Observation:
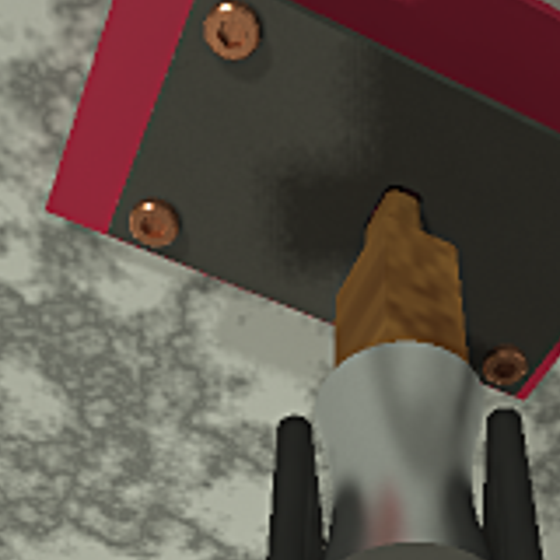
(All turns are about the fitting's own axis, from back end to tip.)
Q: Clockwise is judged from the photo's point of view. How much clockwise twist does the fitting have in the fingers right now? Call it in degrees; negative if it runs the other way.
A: +29

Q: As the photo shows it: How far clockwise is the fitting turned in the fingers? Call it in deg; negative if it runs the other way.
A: +29

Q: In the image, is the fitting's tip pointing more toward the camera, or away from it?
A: away

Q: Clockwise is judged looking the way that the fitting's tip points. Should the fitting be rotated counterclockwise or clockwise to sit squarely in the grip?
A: counterclockwise
